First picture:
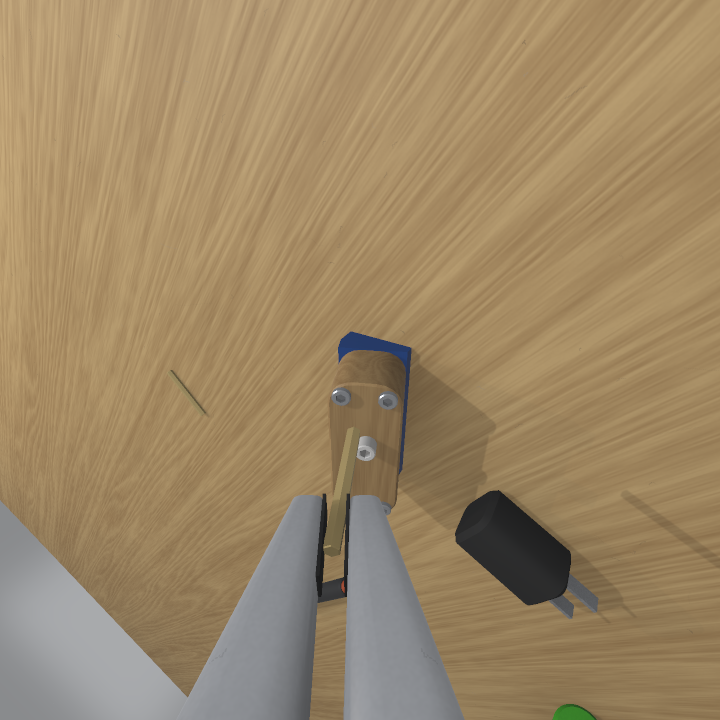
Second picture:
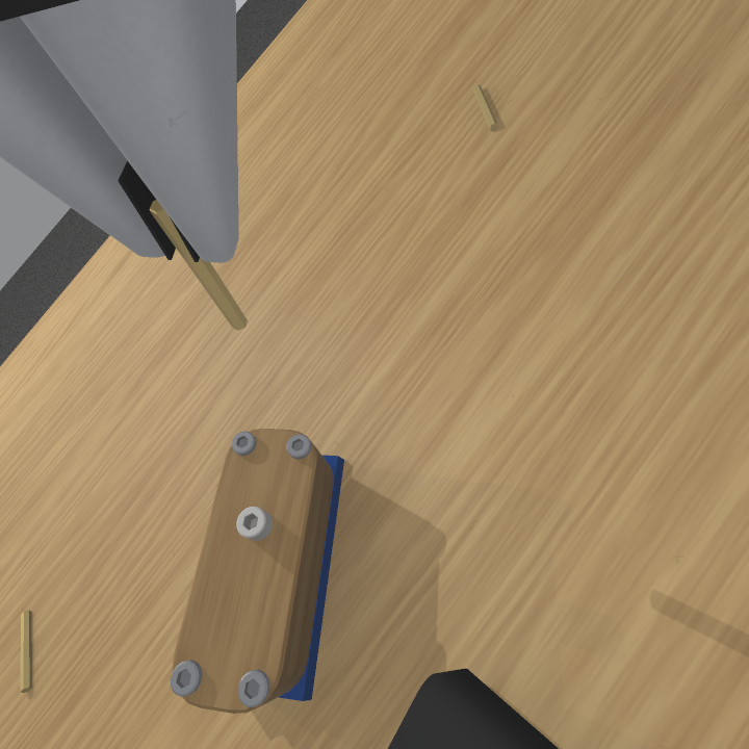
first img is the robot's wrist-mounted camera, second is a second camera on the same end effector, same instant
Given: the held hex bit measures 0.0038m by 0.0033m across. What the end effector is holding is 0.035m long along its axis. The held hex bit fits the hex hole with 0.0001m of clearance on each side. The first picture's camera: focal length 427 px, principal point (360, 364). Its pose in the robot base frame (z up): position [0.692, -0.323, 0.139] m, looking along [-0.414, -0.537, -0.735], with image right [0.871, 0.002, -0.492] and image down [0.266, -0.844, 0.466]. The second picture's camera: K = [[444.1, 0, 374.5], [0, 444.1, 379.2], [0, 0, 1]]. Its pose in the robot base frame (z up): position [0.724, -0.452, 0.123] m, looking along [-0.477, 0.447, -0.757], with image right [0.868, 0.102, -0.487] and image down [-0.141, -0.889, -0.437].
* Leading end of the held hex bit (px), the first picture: (354, 431)
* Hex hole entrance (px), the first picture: (365, 454)
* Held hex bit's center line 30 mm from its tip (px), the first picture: (335, 530)
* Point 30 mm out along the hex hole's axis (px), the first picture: (353, 521)
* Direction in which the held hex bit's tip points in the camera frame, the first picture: [0.11, -0.54, 0.84]
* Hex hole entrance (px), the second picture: (250, 521)
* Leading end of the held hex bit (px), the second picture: (240, 324)
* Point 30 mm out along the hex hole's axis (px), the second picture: (193, 494)
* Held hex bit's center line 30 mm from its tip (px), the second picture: (174, 226)
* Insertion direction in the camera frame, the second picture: [0.13, 0.46, 0.88]
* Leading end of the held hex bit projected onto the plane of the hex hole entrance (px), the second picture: (283, 385)
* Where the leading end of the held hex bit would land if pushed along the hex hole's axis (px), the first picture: (368, 366)
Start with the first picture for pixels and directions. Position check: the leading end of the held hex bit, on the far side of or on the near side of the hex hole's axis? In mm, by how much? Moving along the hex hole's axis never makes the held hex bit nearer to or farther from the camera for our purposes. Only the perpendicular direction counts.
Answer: Near side, 38.7 mm
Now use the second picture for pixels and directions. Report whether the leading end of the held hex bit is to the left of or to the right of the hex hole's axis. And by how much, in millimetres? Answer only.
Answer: Right, 4.8 mm
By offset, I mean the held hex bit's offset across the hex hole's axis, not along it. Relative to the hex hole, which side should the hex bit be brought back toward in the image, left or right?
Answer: Left
